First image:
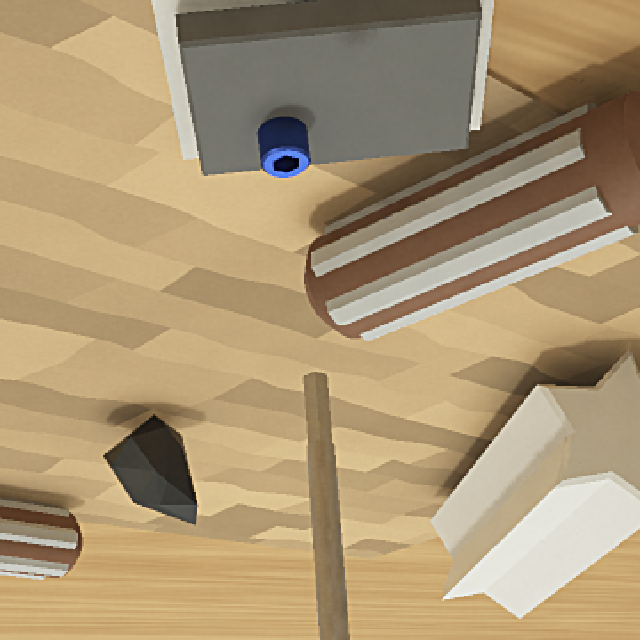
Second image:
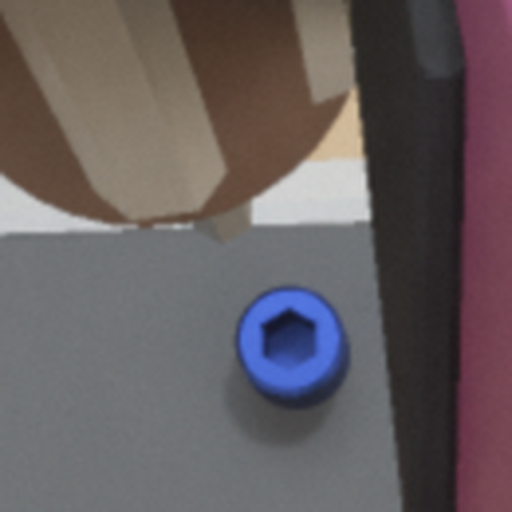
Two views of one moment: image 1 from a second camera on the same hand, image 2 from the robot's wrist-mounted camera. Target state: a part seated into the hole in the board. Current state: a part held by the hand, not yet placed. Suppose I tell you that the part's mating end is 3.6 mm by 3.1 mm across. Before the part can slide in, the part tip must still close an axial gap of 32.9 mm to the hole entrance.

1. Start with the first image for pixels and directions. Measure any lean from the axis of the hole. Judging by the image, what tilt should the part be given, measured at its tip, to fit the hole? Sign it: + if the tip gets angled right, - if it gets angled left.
-2°

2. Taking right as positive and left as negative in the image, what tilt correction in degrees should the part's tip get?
-2°

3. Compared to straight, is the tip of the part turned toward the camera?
No

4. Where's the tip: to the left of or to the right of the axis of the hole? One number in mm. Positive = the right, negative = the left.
+0.5

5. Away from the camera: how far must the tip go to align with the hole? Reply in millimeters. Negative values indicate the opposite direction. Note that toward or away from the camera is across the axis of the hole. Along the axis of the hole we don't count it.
-0.5
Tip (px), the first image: (315, 377)
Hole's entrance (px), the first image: (285, 164)
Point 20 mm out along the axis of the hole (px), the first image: (300, 289)
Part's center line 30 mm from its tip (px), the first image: (331, 594)
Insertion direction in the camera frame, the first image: [-0.12, -0.92, 0.37]
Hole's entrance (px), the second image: (289, 339)
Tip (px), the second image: (222, 212)
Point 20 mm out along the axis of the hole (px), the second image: (256, 271)
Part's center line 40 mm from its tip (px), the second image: (157, 34)
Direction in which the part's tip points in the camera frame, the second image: [0.08, 0.31, 0.95]
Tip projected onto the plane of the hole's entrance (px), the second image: (280, 331)
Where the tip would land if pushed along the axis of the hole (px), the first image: (290, 166)

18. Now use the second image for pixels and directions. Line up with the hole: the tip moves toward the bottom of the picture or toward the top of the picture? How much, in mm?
Down, 0.5 mm
